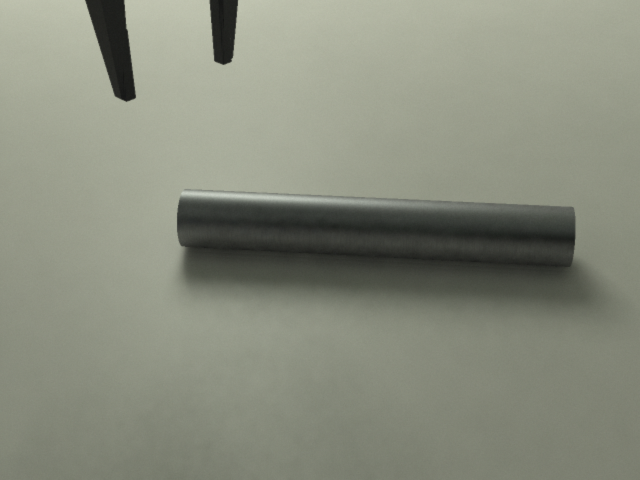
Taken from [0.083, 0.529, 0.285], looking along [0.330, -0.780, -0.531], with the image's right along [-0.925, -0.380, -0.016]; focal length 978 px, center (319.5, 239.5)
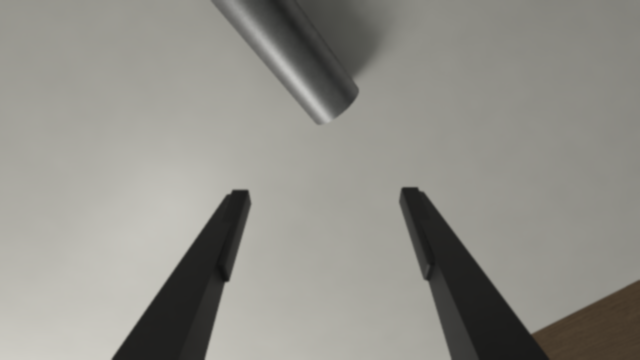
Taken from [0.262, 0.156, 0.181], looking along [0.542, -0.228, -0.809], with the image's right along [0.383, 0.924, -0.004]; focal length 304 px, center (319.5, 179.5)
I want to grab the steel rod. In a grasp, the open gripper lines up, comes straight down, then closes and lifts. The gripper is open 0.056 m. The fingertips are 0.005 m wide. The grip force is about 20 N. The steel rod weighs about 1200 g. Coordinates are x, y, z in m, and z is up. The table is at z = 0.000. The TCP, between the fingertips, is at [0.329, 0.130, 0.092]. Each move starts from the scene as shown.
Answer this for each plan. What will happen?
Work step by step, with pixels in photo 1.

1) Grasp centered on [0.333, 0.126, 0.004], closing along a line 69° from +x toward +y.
Open fingertips: [149, 243] and [226, 204]
Their height above the table: 0.004 m
Way in: clear.
The fingers overlap it by 0.021 m from their tips.
They meet a corner or a slope.
That's too steep for friction to hold.
Answer: It slips out as the fingers close.

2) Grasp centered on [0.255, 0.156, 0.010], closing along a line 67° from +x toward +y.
Open fingertips: [253, 294] and [334, 249]
Their height above the table: 0.010 m
Way in: a finger hits the steel rod at [337, 213].
Answer: A finger hits the steel rod on the way in.
